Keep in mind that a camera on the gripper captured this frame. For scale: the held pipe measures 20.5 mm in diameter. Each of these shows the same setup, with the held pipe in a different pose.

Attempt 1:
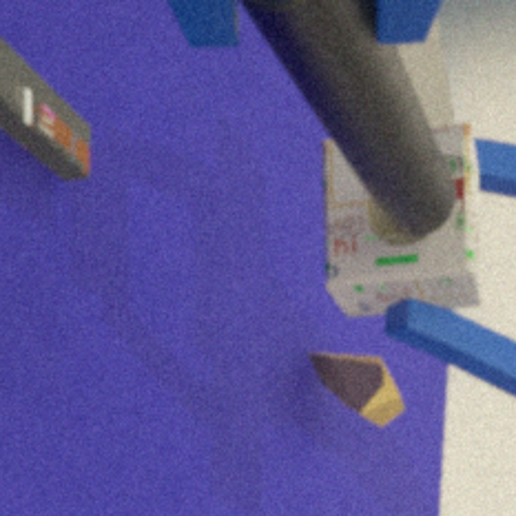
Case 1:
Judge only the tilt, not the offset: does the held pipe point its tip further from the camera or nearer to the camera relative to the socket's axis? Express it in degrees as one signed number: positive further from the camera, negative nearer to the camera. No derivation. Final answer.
-2
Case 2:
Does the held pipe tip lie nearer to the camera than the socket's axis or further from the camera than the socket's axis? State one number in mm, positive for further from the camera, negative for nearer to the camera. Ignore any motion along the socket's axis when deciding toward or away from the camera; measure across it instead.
-3.8
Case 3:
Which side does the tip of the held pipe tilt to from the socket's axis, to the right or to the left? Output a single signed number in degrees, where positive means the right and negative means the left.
4
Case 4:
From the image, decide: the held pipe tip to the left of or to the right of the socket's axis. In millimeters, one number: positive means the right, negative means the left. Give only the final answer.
4.6
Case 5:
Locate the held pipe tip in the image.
(418, 198)

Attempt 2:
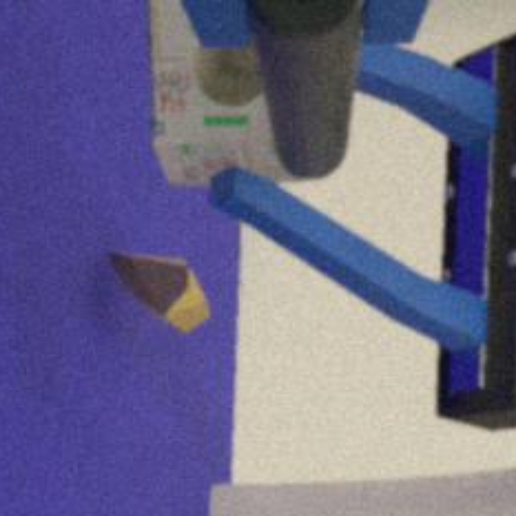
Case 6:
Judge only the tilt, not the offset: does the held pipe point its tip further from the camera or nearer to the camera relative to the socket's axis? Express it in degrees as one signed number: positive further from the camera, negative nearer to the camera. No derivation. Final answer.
8
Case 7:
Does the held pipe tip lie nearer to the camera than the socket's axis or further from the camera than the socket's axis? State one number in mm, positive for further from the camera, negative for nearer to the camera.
-25.9
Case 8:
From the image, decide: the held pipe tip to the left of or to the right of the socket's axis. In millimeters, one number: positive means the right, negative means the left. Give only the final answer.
19.1
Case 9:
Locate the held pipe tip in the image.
(311, 140)

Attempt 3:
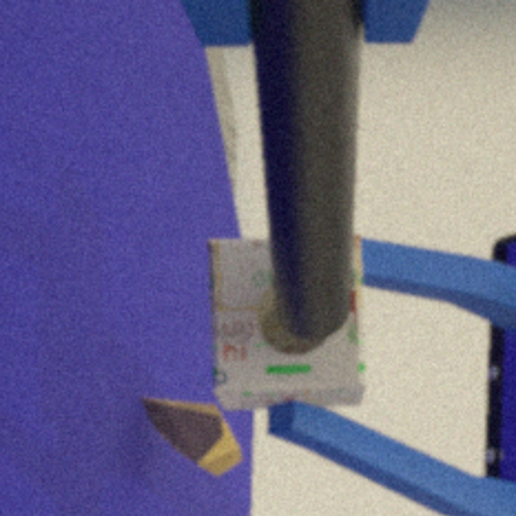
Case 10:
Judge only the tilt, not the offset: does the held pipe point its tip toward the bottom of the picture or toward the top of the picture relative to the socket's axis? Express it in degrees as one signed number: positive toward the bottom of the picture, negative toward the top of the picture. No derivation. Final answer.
20
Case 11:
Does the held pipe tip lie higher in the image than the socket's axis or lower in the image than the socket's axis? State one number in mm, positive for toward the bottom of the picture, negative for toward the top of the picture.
-0.5
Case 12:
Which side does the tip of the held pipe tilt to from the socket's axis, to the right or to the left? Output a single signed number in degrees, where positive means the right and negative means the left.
0
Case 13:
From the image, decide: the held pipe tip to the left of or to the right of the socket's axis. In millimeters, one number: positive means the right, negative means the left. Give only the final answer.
4.9
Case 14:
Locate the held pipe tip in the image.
(312, 306)

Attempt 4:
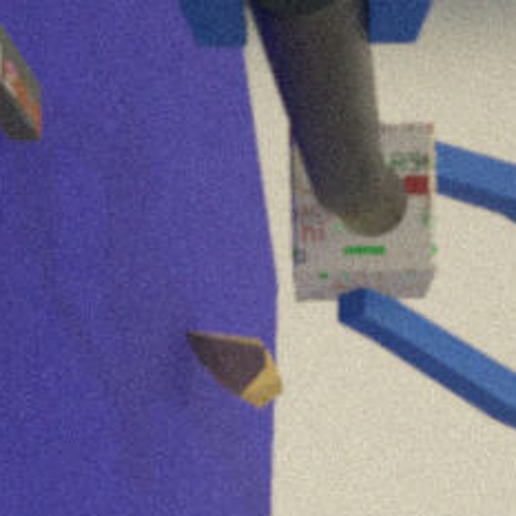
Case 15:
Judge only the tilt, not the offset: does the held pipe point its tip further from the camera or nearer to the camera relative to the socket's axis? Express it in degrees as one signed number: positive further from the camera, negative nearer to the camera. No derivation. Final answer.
4
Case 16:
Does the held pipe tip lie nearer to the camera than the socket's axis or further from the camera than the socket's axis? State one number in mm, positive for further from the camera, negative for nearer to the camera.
-1.2
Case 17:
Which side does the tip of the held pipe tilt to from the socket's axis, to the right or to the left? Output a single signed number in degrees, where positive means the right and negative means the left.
5
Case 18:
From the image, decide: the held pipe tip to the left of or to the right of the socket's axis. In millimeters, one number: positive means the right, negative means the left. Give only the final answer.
-7.3
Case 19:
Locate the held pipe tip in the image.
(347, 178)

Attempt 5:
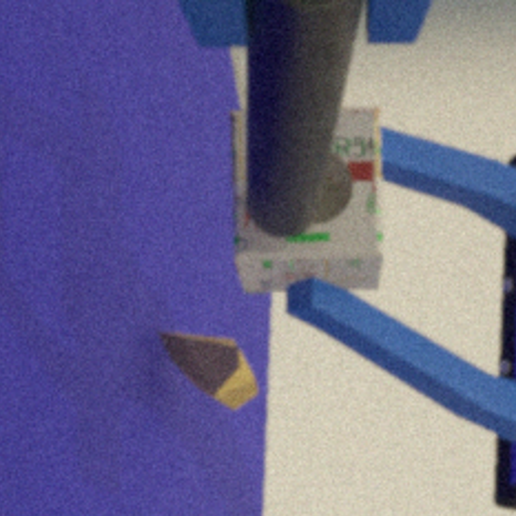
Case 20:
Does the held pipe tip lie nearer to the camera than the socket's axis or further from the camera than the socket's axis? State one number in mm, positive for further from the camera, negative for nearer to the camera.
-6.9
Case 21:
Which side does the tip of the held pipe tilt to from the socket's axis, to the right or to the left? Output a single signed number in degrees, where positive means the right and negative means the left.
-5
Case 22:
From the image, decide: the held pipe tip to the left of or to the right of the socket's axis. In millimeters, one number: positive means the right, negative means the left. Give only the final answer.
-9.1
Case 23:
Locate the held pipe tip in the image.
(283, 200)

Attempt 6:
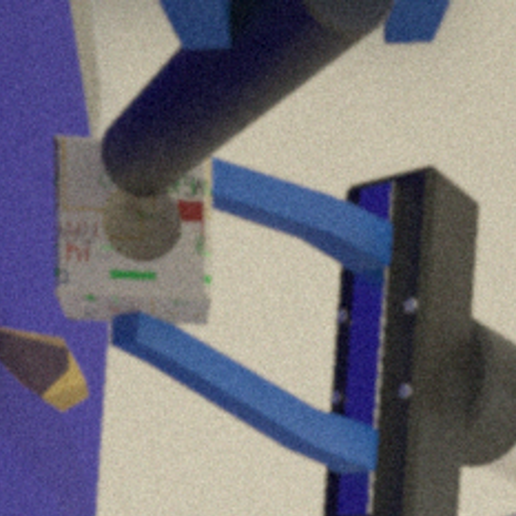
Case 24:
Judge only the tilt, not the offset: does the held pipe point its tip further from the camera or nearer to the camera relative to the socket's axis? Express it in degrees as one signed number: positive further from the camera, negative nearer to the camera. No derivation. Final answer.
5
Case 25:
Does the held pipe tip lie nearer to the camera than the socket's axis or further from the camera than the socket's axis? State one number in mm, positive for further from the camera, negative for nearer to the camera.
12.6
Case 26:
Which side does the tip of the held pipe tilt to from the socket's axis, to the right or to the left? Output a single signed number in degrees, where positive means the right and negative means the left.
-19
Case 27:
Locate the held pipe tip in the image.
(139, 157)

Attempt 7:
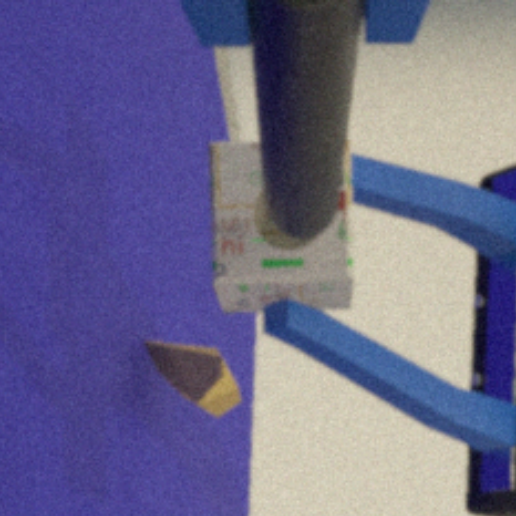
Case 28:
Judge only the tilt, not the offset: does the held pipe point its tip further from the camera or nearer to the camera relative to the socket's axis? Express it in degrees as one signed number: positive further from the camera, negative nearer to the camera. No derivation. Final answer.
0
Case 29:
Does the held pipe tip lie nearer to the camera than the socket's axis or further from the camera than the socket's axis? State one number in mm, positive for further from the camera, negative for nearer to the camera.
-5.5
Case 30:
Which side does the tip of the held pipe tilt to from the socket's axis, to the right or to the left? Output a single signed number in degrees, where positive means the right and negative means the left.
-2
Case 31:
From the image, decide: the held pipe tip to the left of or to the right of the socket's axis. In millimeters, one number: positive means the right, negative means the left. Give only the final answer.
3.9
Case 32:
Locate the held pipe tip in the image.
(301, 200)

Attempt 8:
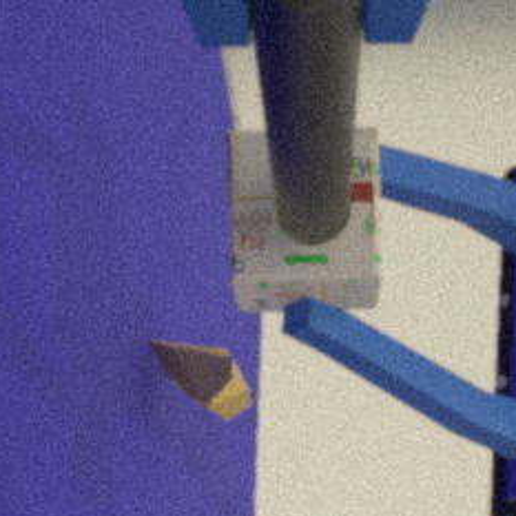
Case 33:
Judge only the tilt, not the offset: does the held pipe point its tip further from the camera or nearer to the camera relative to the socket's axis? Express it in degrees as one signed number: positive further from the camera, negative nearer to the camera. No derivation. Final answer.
0
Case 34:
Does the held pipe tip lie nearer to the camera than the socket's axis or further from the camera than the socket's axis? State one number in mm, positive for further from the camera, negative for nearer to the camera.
0.0
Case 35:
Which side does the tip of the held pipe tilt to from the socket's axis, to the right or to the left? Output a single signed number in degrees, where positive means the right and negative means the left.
0
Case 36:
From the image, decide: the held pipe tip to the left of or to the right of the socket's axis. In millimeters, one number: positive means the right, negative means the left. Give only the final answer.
0.0
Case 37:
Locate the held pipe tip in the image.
(312, 199)
